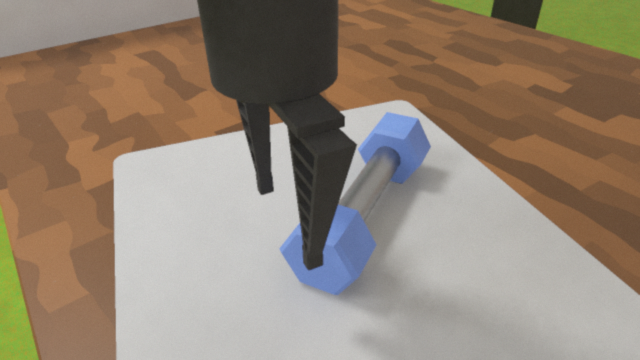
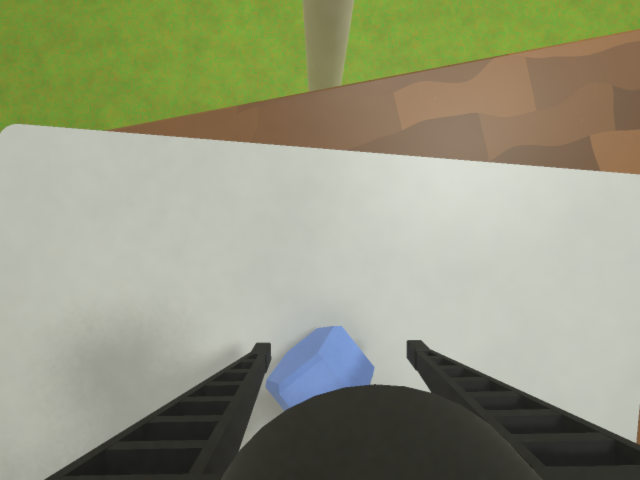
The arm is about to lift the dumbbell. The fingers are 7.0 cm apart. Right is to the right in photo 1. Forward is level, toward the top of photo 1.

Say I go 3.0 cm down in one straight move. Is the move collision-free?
Yes
